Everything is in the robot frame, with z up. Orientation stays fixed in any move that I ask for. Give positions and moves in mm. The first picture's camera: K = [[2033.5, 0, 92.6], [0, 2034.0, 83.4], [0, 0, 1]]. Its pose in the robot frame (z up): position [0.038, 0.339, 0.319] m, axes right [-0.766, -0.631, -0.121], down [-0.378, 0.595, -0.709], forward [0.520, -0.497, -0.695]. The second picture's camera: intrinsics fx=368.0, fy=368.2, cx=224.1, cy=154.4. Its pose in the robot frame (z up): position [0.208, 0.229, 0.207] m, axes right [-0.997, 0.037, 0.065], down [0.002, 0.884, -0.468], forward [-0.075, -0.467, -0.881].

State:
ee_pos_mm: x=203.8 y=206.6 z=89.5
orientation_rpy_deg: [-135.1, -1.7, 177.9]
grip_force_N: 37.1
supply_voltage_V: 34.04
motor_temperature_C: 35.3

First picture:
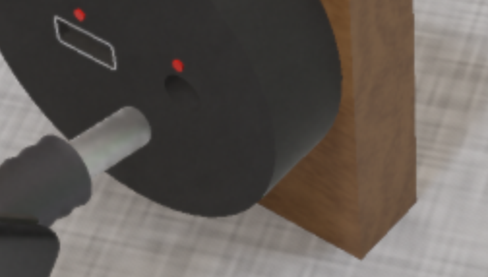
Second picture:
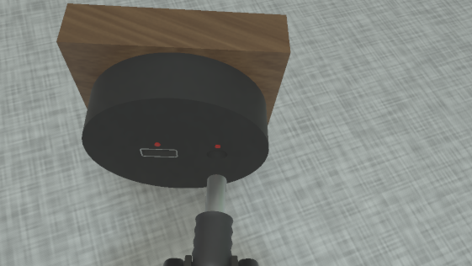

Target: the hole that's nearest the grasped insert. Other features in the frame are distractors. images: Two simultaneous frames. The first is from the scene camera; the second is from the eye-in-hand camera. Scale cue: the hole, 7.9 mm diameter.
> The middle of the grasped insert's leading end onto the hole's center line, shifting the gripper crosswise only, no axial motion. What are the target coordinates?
x=203.8 y=206.6 z=87.1
